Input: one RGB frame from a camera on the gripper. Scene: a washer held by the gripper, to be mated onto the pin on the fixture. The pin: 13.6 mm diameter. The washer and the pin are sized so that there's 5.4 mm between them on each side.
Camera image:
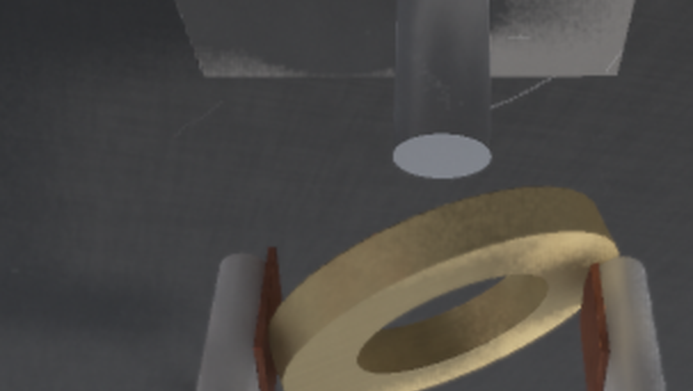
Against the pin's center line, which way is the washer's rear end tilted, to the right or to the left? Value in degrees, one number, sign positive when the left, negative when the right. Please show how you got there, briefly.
Leading end at [435, 281]
10 mm back along its center line: [466, 355]
If it were straight, that would be at [434, 361]
The difference has a component of 31.9 px to the right
At about 8.52 px/mm, that's 31.9 / 8.52 = 3.7 mm
Its rear end leans asin(3.7 / 10) = 22° that way, so its leading end points to the left
So: -22
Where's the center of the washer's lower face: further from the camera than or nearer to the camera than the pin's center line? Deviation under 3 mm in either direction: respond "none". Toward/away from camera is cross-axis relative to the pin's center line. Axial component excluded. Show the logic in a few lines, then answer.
Leading end at [435, 281], pin at [442, 157]
Gap along the axis ≈ 22.8 mm
Pushed straight on, it lands at [436, 115]
Its miss has a component of 41.8 px nearer to the camera
Scale that way ≈ 3.49 px/mm
Offset = 41.8 / 3.49 = 12.0 mm
So: nearer
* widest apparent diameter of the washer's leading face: 353 px
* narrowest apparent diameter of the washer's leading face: 123 px
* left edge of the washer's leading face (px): [267, 342]
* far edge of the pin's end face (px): [441, 178]
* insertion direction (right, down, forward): [0.01, -0.91, 0.41]
